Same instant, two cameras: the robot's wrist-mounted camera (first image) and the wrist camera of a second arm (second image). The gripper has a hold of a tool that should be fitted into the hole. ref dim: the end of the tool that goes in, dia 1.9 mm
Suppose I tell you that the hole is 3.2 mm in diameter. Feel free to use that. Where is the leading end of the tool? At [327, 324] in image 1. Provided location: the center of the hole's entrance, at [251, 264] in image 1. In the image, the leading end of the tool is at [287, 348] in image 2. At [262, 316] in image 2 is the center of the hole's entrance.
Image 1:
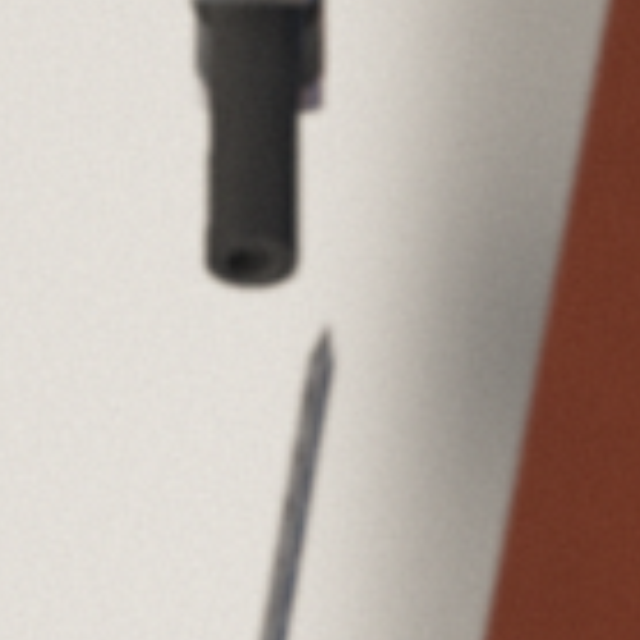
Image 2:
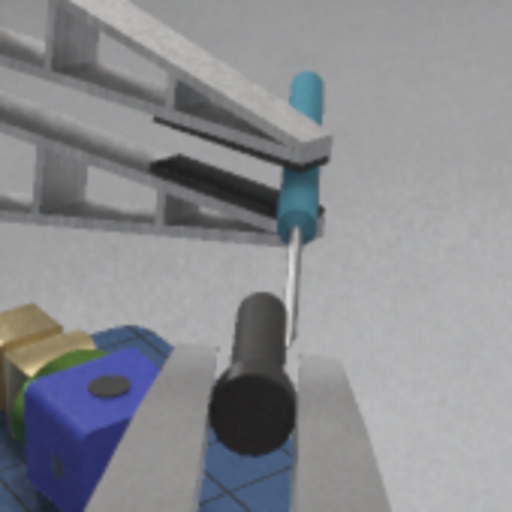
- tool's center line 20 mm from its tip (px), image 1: [281, 593]
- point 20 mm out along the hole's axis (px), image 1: [246, 535]
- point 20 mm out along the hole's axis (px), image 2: [268, 255]
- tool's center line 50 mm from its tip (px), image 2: [301, 167]
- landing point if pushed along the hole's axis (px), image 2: [287, 357]
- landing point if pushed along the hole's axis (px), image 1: [327, 294]

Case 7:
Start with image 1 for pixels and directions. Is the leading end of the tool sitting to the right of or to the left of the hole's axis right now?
right

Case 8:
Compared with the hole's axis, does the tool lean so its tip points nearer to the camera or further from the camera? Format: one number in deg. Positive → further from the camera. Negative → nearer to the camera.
-1

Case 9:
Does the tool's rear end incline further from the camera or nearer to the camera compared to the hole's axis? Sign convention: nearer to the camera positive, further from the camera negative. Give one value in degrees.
-1

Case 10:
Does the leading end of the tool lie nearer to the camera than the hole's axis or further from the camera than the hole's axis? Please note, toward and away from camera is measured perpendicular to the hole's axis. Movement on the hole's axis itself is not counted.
further

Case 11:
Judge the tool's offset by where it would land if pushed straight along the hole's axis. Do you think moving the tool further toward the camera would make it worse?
No

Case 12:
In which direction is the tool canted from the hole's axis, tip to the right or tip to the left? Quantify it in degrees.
right, 8°

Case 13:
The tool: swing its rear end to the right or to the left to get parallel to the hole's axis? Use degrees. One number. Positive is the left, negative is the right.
-8
